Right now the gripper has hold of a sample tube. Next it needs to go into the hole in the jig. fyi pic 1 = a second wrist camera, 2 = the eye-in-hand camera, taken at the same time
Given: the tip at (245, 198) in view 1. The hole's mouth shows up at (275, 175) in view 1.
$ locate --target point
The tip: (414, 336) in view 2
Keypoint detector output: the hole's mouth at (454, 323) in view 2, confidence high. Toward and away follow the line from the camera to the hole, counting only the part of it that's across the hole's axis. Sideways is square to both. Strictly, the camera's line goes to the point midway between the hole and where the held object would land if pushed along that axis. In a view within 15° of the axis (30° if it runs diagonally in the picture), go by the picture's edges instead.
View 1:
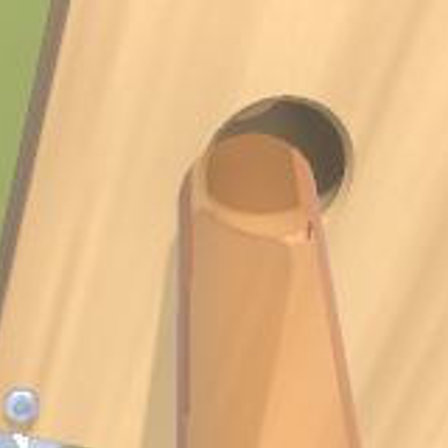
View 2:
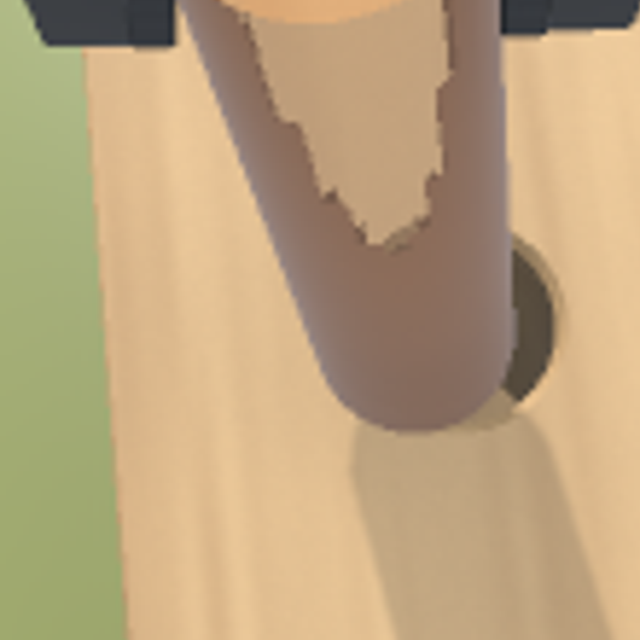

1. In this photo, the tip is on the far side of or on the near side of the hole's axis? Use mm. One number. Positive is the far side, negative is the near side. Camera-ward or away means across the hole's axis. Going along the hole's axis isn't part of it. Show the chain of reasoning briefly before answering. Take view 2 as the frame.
View 2: tip at (414, 336), hole at (454, 323)
View 1: tip at (245, 198), hole at (275, 175)
Let g be the gap along the axis, d the offset away from view 2's camera, and s the offset to the right in view 2
s ≈ -3.3 mm
In view 2 it looks -1.2 mm out along the axis: 0.28 g + 0.96 d + 0.03 s = -1.2
In view 1 it looks 1.0 mm out along the axis: 0.38 g - 0.66 d + 0.65 s = 1.0
Solving: g = 4.2 mm, d = -2.4 mm
Final answer: -2.4
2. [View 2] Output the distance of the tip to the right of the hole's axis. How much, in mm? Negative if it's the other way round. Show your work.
Tip at (414, 336), hole at (454, 323)
Gap along the axis ≈ 4.1 mm
Pushed straight in, it lands at (414, 350)
Its miss has a component of 39.6 px left
Scale that way ≈ 12.11 px/mm
Offset = 39.6 / 12.11 = 3.3 mm
Final answer: -3.3
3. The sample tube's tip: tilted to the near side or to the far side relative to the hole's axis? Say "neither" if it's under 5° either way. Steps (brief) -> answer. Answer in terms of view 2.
If it were straight, the sample tube would be seen about 16° from end-on
It's seen about 13° from end-on
Its tail end leans 16 - 13 = 3° to the near side, so its tip points to the far side
Final answer: neither
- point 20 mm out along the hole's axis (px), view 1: (297, 243)
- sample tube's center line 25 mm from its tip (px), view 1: (254, 300)
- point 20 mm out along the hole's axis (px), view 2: (457, 248)
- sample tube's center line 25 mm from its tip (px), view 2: (398, 261)
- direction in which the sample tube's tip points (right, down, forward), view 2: [0.09, 0.34, 0.94]
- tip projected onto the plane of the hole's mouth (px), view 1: (242, 185)
